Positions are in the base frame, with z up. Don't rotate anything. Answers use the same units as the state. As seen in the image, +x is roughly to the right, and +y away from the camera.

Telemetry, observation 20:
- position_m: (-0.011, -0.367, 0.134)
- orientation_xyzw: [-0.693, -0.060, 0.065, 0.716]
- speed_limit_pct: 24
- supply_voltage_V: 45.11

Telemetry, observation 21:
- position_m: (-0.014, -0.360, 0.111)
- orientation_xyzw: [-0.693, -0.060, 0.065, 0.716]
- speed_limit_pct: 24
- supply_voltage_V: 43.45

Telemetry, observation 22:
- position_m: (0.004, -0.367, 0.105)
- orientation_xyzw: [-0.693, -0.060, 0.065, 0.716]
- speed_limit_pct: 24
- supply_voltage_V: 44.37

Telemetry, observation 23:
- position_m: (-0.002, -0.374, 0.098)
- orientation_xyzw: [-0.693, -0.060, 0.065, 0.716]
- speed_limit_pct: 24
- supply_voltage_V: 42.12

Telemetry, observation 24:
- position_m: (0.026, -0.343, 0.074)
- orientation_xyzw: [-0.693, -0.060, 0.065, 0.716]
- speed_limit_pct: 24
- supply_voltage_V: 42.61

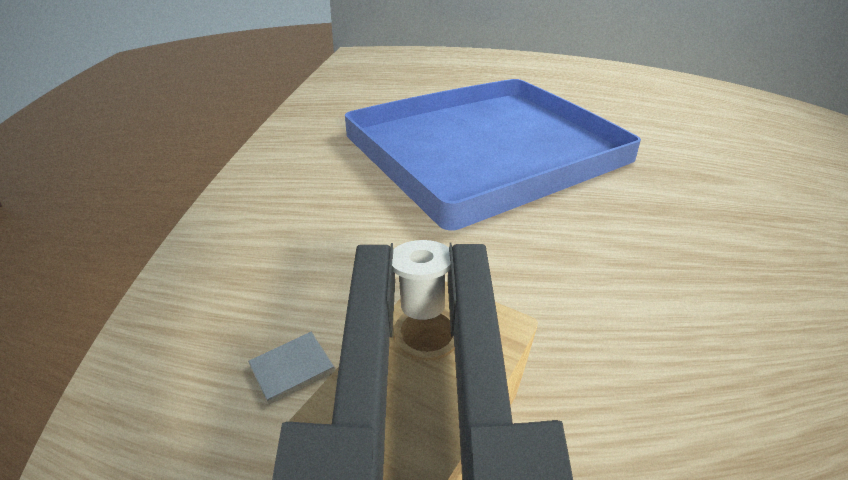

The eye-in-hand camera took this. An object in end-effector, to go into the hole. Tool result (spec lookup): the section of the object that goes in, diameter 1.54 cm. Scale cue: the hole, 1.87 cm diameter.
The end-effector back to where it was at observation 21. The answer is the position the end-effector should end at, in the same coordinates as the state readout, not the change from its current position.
(-0.014, -0.360, 0.111)

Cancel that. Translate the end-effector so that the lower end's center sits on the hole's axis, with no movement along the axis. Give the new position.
(0.028, -0.348, 0.074)
